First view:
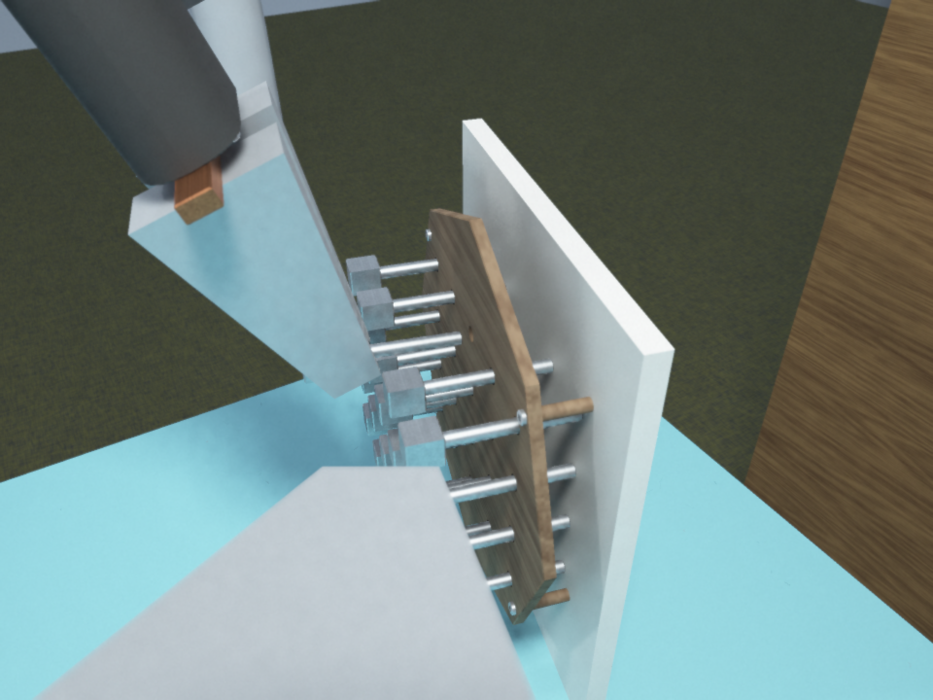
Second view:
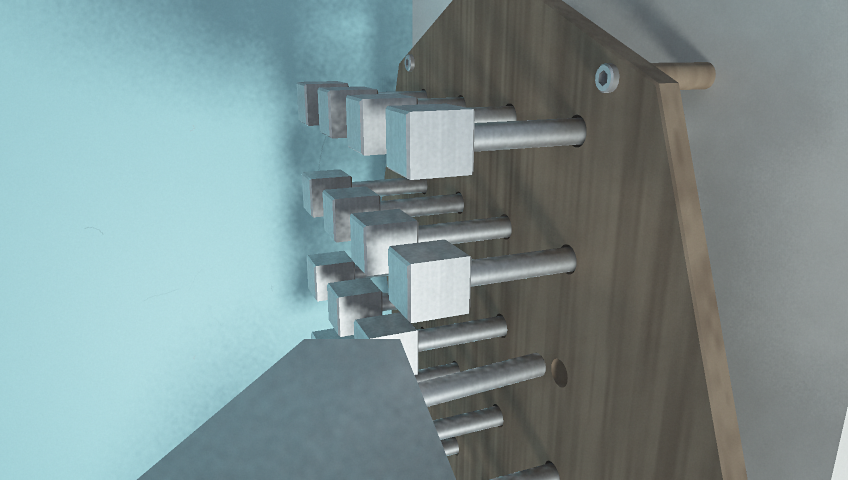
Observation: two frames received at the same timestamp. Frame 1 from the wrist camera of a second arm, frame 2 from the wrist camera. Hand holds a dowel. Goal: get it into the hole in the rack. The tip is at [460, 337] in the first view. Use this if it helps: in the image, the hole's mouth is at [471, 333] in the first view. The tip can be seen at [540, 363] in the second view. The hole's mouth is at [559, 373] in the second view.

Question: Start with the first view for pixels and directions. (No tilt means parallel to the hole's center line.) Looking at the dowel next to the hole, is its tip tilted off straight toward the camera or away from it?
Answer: Its tip is tilted off away from the camera.
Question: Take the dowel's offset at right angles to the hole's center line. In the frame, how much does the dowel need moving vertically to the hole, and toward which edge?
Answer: 1 mm, toward the top edge
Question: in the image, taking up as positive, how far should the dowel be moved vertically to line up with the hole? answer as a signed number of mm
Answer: +1 mm
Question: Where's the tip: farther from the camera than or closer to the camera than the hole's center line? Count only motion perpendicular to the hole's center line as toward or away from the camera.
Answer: farther
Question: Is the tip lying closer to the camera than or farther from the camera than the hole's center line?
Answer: farther
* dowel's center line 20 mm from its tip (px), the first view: [408, 345]
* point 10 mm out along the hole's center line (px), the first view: [444, 338]
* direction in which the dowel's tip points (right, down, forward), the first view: [0.95, -0.15, 0.26]
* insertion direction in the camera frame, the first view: [0.96, -0.17, 0.21]
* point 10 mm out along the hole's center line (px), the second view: [519, 381]
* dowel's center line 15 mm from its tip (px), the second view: [480, 379]
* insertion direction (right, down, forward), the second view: [0.93, -0.11, 0.36]
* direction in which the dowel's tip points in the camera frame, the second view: [0.91, -0.15, 0.39]
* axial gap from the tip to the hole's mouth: 4 mm
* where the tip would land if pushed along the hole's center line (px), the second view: [553, 361]
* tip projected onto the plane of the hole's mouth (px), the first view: [469, 336]
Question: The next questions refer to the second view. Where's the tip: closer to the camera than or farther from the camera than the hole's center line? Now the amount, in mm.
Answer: 1 mm farther
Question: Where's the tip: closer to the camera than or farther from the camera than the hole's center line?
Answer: farther
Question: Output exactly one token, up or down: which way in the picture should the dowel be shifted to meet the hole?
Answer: down
